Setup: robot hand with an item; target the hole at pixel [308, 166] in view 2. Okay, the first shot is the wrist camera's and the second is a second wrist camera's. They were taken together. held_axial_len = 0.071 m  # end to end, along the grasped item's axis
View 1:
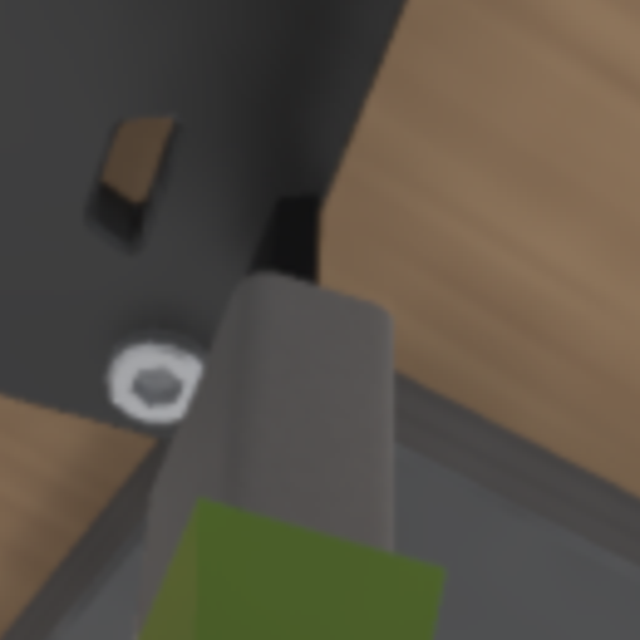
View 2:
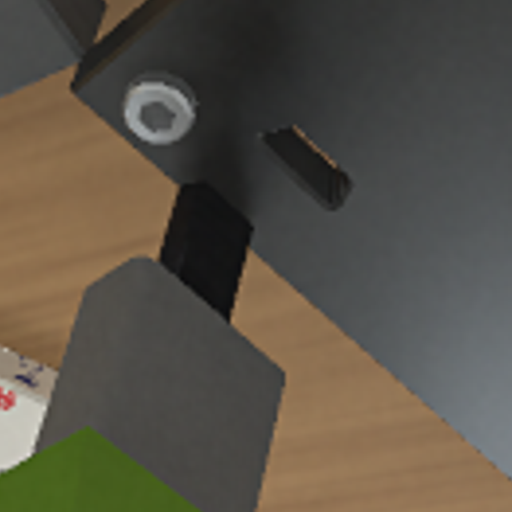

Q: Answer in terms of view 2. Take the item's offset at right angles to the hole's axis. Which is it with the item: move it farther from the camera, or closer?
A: Move it closer to the camera, 6.5 mm.

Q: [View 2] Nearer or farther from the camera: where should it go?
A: nearer

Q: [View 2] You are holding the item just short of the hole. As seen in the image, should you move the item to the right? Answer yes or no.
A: Yes
